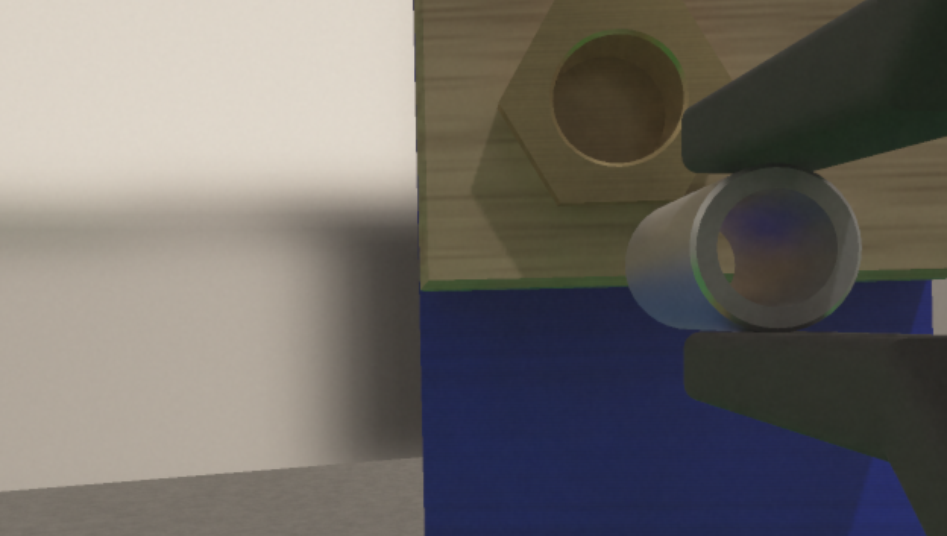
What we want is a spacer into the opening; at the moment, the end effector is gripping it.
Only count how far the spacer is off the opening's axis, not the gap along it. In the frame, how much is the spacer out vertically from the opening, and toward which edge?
21.5 mm, toward the bottom edge
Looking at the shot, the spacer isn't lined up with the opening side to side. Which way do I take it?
Left
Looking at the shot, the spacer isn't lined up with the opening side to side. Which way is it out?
Right
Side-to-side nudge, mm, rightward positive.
-6.9 mm
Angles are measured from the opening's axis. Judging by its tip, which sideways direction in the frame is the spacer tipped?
Left
